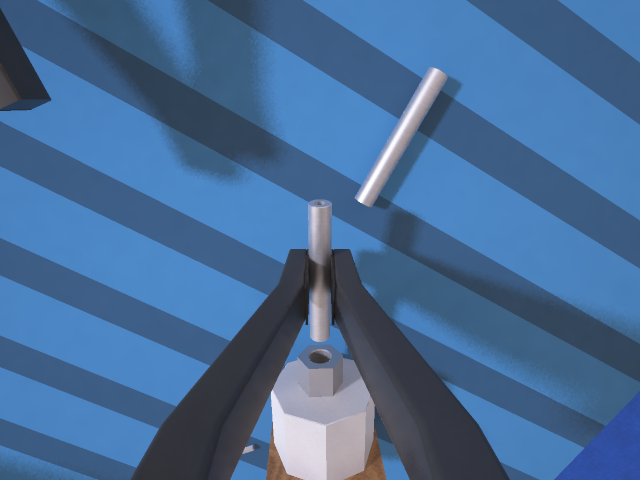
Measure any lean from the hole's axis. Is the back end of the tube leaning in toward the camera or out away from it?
toward

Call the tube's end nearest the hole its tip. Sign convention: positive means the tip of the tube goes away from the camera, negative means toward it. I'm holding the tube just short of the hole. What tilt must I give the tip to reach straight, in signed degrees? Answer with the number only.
-7

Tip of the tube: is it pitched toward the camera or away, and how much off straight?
Away, 7°
